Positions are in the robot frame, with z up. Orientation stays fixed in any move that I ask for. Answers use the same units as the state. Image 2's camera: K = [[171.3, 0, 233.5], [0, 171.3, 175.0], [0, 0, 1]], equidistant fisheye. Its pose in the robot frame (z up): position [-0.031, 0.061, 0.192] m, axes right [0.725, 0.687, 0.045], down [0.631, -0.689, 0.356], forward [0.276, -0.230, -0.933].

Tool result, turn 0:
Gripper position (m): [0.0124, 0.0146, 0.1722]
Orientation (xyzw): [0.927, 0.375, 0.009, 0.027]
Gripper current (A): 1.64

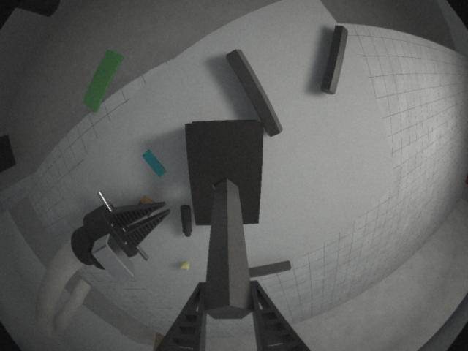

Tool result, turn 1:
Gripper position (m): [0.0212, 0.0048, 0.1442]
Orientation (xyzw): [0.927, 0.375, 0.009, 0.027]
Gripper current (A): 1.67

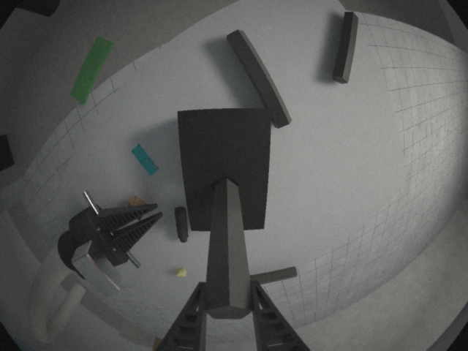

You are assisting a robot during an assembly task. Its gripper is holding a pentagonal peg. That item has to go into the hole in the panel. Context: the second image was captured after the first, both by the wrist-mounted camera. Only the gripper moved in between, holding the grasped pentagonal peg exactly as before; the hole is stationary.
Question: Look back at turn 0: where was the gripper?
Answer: [0.0124, 0.0146, 0.1722]
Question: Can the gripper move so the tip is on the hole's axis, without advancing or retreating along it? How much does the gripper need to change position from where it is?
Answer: [-0.0013, -0.0015, 0.0000]
